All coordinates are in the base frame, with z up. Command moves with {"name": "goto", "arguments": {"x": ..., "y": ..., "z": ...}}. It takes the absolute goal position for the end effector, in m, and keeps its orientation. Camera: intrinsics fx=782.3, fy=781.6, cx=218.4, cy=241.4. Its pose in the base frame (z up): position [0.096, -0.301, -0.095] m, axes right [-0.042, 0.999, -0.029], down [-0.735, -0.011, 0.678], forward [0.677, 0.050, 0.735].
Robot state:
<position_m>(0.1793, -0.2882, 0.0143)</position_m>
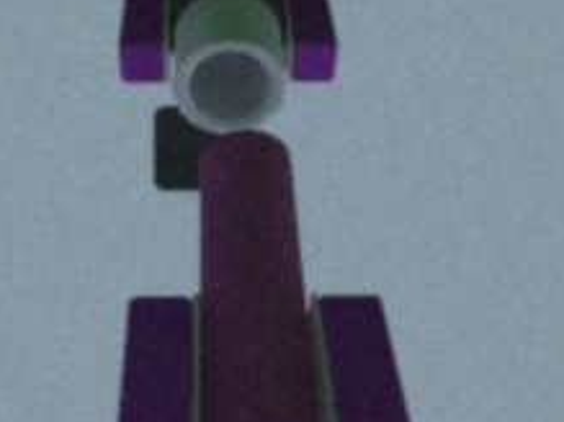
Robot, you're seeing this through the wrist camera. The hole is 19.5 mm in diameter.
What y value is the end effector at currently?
-0.2882 m
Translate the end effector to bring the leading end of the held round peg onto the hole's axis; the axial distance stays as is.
{"name": "goto", "arguments": {"x": 0.1793, "y": -0.2907, "z": 0.0160}}
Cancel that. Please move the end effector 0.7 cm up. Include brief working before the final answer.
Now at (0.1793, -0.2882, 0.0143)
Move by (0.0000, 0.0000, 0.0070)
x: 0.1793 + 0.0000 = 0.1793
y: -0.2882 + 0.0000 = -0.2882
z: 0.0143 + 0.0070 = 0.0213
So: {"name": "goto", "arguments": {"x": 0.1793, "y": -0.2882, "z": 0.0213}}
